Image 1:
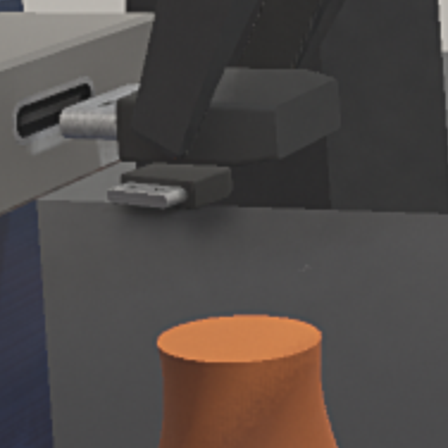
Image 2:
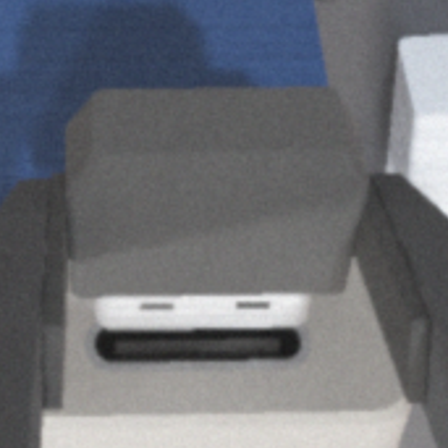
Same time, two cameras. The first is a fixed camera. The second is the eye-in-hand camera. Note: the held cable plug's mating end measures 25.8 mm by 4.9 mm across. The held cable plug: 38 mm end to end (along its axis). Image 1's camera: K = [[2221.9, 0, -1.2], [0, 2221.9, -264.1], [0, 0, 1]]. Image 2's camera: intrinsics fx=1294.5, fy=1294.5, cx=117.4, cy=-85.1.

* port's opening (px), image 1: (55, 109)
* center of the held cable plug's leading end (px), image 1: (96, 110)
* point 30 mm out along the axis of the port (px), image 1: (217, 115)
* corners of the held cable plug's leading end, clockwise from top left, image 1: (57, 110), (130, 82), (132, 111), (60, 140)
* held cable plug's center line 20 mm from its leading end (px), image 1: (205, 114)
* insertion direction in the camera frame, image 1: [-0.86, 0.06, 0.51]
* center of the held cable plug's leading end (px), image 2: (201, 310)
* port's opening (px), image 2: (197, 342)
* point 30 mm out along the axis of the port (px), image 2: (209, 206)
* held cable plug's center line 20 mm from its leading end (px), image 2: (209, 218)
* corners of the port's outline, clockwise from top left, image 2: (95, 325), (297, 322), (302, 360), (95, 363)
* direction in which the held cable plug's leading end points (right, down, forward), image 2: [0.00, 0.73, 0.69]
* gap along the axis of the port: 8 mm
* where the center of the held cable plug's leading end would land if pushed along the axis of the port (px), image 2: (198, 343)
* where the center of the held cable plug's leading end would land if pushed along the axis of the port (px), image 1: (54, 109)
